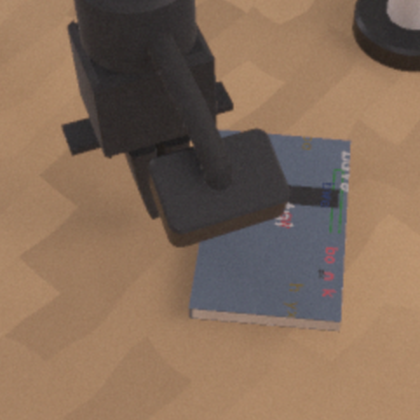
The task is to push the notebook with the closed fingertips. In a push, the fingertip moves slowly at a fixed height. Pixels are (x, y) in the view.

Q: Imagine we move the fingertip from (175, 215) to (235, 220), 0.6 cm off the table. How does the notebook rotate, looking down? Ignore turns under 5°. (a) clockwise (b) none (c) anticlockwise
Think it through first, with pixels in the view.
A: In the view, it goes mostly right.
The center of mass is at (275, 224).
The push's line passes through the center of mass.
Pushing right, through the center of mass, slides it with almost no turn.
Answer: b
